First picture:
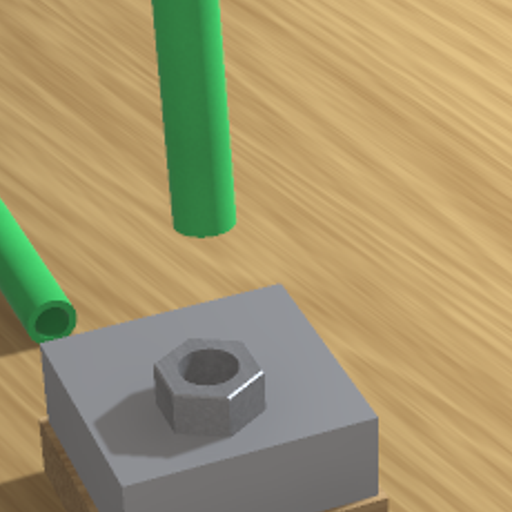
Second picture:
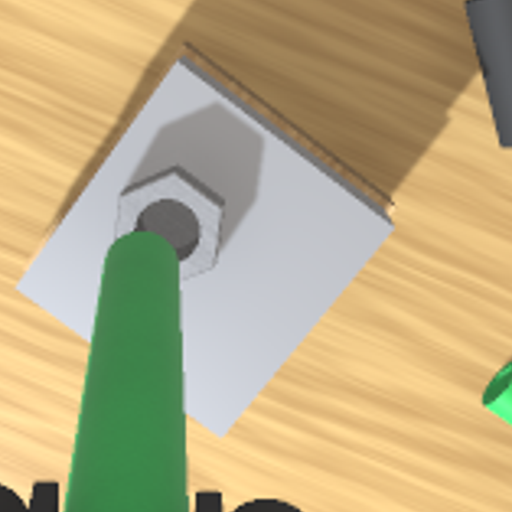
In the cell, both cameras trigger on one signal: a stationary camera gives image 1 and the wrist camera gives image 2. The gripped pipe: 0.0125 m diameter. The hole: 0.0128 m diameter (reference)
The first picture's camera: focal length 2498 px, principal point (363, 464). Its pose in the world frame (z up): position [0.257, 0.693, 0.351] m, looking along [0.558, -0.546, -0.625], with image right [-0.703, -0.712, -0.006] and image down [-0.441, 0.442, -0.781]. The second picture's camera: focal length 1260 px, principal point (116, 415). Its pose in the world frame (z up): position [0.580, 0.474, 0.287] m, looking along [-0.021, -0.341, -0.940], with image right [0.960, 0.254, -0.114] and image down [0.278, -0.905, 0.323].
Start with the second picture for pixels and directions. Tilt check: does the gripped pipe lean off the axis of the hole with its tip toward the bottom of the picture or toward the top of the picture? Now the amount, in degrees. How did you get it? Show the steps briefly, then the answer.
Tip at (141, 267)
50 mm back along its center line: (134, 374)
If it were straight, that would be at (104, 350)
The difference has a component of 22.8 px toward the bottom of the picture
At about 7.46 px/mm, that's 22.8 / 7.46 = 3.1 mm
Its back end leans asin(3.1 / 50) = 4° that way, so its tip points toward the top of the picture
Answer: 4° up

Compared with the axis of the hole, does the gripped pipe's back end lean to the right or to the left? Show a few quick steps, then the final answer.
Tip at (141, 267)
50 mm back along its center line: (134, 374)
If it were straight, that would be at (104, 350)
The difference has a component of 30.4 px to the right
At about 7.73 px/mm, that's 30.4 / 7.73 = 3.9 mm
Its back end leans asin(3.9 / 50) = 4° that way, so its tip points to the left
Answer: right

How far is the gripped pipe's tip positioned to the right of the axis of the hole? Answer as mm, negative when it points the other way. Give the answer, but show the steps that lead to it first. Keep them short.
Tip at (141, 267), hole at (167, 232)
Gap along the axis ≈ 36.3 mm
Pushed straight in, it lands at (159, 227)
Its miss has a component of 8.1 px to the left
Scale that way ≈ 5.18 px/mm
Offset = 8.1 / 5.18 = 1.6 mm
Answer: -1.6
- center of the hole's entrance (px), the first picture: (208, 367)
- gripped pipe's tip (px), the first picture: (204, 222)
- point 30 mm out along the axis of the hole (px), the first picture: (201, 245)
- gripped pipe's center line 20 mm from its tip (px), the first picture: (196, 130)
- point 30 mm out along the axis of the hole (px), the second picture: (153, 264)
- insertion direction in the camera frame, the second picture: [0.11, -0.32, 0.94]
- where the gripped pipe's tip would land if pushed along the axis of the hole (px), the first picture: (212, 371)

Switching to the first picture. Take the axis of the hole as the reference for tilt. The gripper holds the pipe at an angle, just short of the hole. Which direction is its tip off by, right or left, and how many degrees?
Right, 2 degrees

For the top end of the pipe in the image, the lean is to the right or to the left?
left
